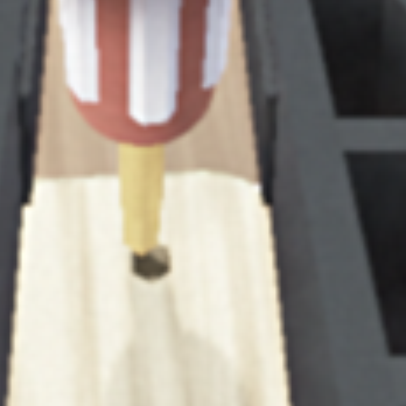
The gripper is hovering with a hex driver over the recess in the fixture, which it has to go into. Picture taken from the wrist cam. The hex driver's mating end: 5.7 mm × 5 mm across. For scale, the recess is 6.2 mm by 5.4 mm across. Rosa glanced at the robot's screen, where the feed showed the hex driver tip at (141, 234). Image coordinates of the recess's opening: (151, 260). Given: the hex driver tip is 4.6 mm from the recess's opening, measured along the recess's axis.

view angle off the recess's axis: 19°
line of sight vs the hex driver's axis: 23°
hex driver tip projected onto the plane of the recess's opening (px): (140, 246)
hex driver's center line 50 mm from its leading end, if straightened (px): (142, 62)
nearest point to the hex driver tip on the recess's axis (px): (151, 248)
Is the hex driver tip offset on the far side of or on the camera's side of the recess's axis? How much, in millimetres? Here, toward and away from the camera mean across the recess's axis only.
far side, 2 mm
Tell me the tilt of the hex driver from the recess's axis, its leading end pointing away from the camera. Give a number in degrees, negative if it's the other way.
-4
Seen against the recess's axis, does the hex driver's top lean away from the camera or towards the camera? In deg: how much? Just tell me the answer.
away, 4°
